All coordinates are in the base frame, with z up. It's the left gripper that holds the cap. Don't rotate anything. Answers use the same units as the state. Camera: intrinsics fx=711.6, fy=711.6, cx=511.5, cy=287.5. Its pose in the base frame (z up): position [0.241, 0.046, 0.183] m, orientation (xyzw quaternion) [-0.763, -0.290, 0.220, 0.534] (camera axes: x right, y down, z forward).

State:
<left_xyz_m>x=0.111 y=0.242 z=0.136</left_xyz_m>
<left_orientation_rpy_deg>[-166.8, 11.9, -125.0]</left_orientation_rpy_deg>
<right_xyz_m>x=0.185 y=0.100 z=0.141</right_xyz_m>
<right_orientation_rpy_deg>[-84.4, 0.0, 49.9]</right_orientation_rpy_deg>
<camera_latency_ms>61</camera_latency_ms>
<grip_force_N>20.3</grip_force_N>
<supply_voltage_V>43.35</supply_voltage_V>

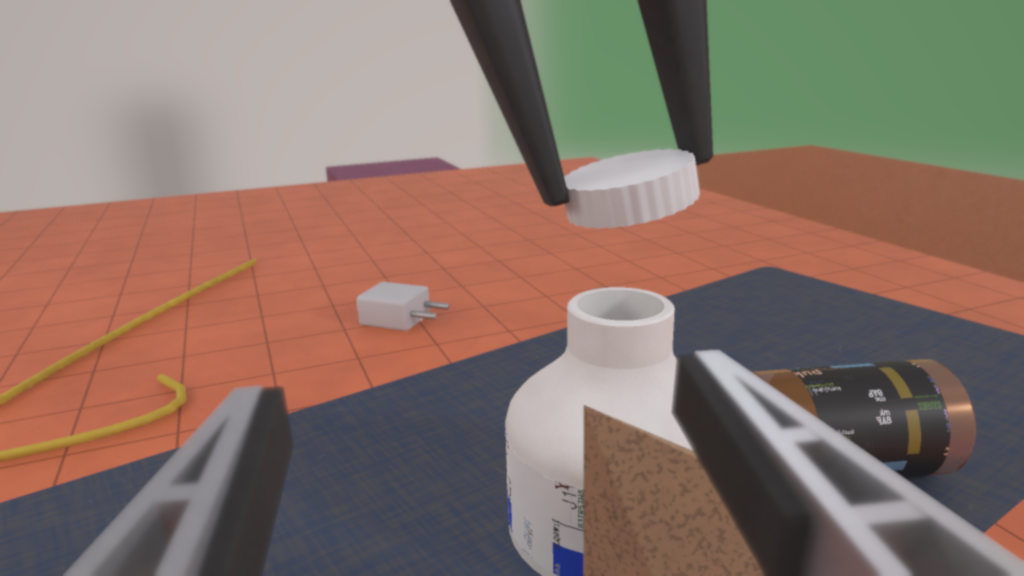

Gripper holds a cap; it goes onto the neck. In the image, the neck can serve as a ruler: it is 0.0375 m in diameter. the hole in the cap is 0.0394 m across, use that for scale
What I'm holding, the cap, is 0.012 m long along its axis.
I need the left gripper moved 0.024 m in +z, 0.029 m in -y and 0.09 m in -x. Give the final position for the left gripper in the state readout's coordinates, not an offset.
x=0.021 y=0.213 z=0.160
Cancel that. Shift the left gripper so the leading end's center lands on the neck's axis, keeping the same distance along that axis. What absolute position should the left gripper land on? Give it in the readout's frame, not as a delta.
x=0.107 y=0.243 z=0.136
